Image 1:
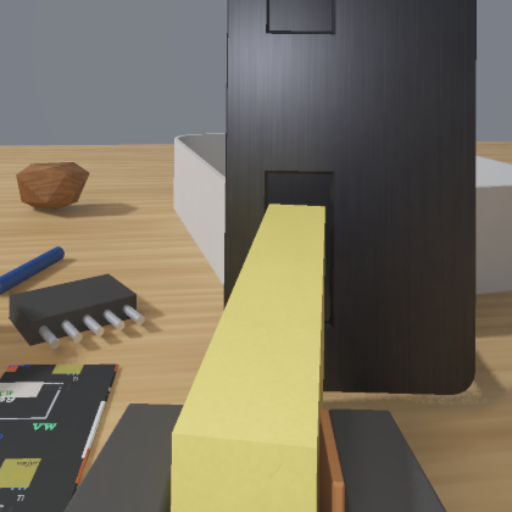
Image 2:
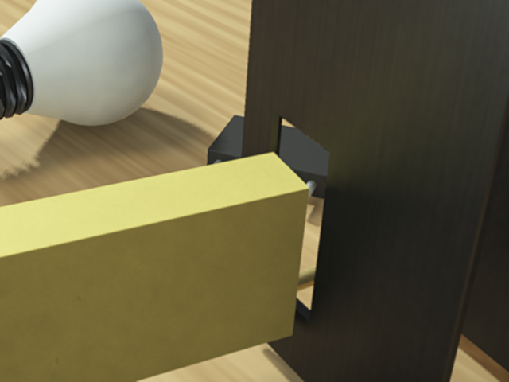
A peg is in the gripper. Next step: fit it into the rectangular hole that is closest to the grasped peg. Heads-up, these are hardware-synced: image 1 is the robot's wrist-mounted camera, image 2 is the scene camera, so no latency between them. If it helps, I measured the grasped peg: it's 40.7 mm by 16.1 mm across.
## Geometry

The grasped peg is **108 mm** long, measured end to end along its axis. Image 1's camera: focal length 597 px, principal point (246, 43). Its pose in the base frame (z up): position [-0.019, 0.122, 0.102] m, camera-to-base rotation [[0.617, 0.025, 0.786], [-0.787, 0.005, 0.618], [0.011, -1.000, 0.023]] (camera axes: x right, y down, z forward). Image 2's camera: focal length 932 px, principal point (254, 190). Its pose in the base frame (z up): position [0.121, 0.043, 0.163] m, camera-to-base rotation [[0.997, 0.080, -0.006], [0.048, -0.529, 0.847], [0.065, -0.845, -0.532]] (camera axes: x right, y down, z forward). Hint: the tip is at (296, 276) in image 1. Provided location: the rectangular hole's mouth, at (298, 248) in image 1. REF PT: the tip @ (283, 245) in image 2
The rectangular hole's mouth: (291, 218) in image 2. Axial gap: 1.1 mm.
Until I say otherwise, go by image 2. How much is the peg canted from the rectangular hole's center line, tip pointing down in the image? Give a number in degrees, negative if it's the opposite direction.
+4
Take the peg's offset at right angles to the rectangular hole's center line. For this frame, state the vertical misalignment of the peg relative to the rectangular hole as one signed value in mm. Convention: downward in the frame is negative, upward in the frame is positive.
-5 mm
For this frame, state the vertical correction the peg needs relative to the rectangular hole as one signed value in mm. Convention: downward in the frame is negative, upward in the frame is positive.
+5 mm
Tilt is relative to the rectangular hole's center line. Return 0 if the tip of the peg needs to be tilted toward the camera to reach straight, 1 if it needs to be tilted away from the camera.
1
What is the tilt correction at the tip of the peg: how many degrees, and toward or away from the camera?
5° away from the camera
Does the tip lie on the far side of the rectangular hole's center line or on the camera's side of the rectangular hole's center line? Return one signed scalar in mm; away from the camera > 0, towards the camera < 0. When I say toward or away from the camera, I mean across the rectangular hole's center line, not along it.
+5
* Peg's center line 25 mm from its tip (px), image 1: (290, 312)
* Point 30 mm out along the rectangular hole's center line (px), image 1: (306, 288)
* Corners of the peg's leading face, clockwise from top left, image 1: (269, 204), (325, 206), (323, 350), (267, 345)
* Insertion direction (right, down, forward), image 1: [0.03, 0.02, 1.00]
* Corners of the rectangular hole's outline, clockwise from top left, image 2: (275, 116), (326, 154), (306, 315), (262, 273)
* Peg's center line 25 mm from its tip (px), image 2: (182, 270)
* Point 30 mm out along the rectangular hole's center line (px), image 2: (175, 257)
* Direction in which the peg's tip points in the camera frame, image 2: [0.89, -0.19, 0.42]
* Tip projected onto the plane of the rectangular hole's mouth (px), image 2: (287, 244)
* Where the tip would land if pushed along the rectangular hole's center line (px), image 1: (296, 275)
